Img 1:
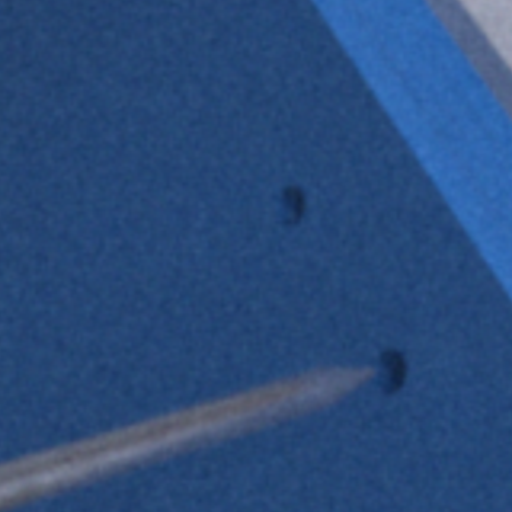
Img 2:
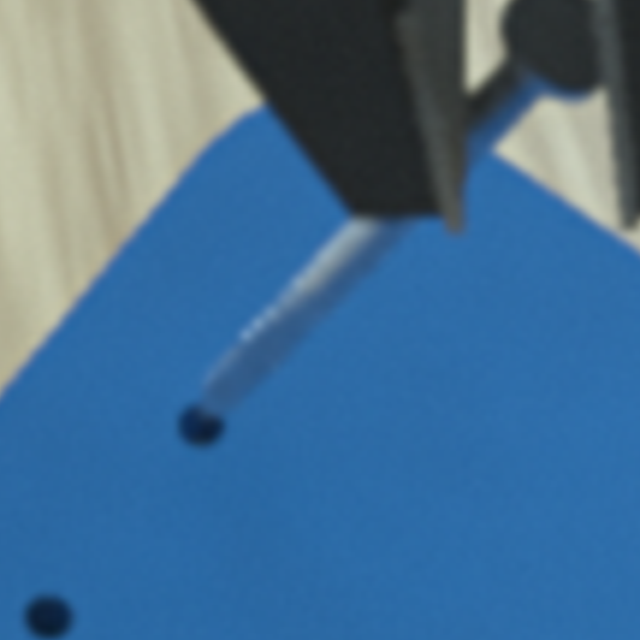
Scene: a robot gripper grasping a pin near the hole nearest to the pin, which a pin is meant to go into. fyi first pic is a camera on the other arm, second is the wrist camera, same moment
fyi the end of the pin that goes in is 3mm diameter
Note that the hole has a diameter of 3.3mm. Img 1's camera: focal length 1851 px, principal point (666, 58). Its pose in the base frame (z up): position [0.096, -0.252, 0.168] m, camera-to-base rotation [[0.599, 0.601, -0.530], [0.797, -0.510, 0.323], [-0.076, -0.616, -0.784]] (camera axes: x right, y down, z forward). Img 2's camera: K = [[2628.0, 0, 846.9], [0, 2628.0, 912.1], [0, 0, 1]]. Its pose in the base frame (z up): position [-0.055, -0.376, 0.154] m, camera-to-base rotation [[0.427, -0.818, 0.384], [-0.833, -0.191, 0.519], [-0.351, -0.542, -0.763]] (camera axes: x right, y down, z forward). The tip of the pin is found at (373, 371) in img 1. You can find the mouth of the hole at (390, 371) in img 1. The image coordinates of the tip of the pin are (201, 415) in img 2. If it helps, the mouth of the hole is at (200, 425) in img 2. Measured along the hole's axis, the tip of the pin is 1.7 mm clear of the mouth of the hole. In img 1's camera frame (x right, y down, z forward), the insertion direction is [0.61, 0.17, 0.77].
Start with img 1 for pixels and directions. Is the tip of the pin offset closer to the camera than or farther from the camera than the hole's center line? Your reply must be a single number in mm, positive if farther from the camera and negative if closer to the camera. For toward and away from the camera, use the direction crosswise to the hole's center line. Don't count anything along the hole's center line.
0.0

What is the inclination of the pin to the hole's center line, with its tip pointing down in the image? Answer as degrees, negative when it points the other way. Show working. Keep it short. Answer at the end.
Tip at (373, 371)
20 mm back along its center line: (132, 447)
If it were straight, that would be at (147, 359)
The difference has a component of 89.8 px down in the image
At about 15.69 px/mm, that's 89.8 / 15.69 = 5.7 mm
Its back end leans asin(5.7 / 20) = 17° that way, so its tip points up in the image
So: -17

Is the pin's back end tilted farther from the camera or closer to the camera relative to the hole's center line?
farther
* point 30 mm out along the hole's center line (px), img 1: (35, 352)
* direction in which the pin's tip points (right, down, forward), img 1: [0.67, -0.12, 0.73]
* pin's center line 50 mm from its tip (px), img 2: (503, 98)
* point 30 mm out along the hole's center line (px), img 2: (210, 217)
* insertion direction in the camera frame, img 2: [-0.25, 0.24, 0.94]
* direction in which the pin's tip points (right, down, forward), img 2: [-0.53, 0.19, 0.83]
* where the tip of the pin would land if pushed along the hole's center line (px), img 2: (201, 425)
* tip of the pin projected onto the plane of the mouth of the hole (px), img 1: (390, 372)
